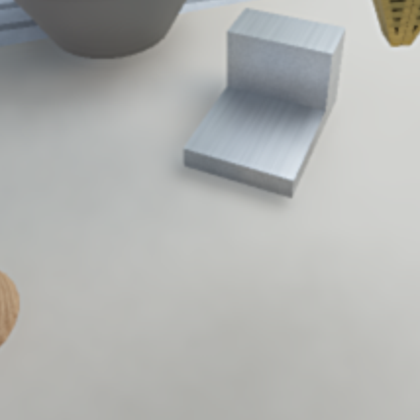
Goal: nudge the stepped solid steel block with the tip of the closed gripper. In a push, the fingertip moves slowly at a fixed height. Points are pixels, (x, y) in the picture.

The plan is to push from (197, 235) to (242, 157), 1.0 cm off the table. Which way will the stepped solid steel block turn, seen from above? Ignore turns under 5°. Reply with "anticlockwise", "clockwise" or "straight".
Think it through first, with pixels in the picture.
In the picture, it goes mostly up.
The center of mass is at (275, 89). Projected to the push's height, it's at (274, 101).
The push's line passes through the center of mass.
Pushing up, through the center of mass, slides it with almost no turn.
Answer: straight
